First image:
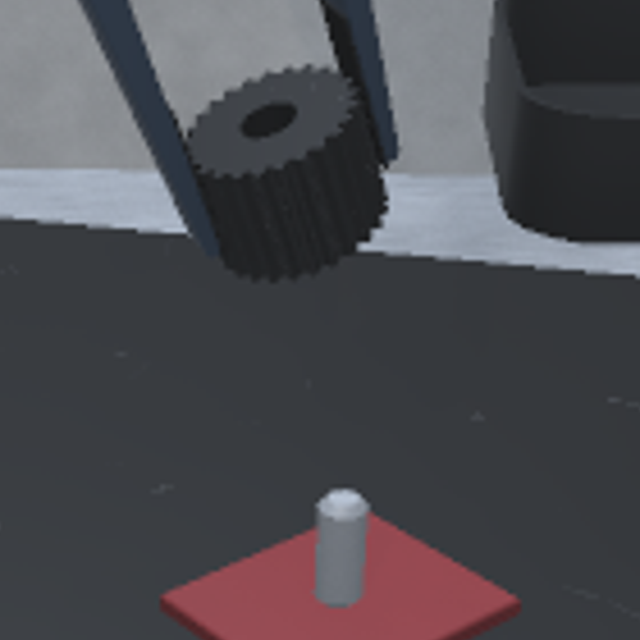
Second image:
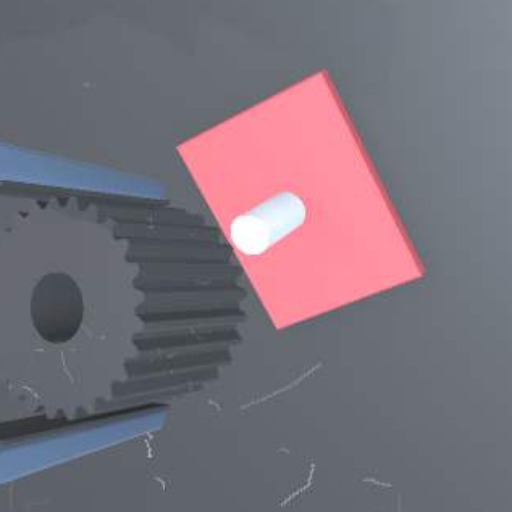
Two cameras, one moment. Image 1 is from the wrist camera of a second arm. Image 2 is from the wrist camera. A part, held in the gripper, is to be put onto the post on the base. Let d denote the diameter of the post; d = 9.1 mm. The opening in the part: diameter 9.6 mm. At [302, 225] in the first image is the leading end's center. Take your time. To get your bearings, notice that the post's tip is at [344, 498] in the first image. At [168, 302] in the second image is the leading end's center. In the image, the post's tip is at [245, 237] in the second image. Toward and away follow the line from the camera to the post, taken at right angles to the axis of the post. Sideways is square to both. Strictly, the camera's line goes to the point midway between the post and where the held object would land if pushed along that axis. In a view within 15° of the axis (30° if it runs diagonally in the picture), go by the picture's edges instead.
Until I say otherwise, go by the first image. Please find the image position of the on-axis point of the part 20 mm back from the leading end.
[269, 125]
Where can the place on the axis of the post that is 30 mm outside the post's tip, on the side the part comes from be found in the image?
[353, 345]
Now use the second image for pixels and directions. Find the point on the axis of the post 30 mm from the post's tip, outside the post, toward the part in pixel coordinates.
[164, 289]
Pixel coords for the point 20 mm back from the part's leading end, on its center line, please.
[62, 307]
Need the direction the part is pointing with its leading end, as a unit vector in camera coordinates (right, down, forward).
[0.38, 0.00, 0.92]
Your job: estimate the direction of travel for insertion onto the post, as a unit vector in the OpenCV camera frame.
[0.27, -0.36, 0.89]
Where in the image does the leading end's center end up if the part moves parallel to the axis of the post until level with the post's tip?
[297, 215]
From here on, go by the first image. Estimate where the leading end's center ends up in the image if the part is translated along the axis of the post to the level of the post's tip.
[293, 467]
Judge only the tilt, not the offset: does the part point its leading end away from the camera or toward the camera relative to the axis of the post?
Away
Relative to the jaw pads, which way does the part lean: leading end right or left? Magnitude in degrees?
0°
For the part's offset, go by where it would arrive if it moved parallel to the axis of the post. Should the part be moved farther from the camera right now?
No
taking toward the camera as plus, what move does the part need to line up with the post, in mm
+11 mm
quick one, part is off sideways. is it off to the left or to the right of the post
to the left
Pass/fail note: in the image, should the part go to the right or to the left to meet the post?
To the right
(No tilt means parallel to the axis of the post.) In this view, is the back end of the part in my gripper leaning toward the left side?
Yes
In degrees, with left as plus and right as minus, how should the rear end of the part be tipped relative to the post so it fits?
-17°
